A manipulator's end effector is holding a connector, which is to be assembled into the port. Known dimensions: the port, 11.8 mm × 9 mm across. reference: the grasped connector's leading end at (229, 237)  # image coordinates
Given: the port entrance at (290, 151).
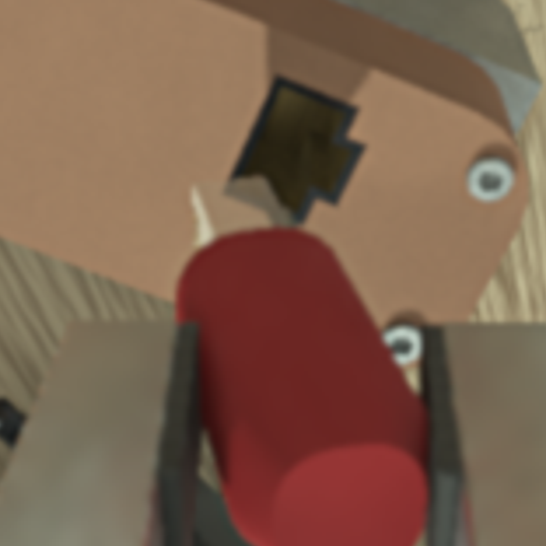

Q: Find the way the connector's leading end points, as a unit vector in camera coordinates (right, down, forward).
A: [-0.19, -0.43, 0.88]
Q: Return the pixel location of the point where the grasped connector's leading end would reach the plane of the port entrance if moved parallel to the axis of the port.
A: (234, 187)
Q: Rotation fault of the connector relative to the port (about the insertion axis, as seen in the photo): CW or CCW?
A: CCW
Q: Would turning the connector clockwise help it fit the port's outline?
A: Yes.
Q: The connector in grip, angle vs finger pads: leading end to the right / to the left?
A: left
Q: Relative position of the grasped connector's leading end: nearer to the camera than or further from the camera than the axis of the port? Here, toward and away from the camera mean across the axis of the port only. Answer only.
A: further
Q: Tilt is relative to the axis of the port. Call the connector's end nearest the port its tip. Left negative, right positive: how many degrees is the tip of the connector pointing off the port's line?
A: -12°
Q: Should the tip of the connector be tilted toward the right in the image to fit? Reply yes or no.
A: yes
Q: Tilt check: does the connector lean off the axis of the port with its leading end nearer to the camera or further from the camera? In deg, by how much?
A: 4° further
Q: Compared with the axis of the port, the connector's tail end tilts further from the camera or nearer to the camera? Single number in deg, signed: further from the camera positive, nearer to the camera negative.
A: -4
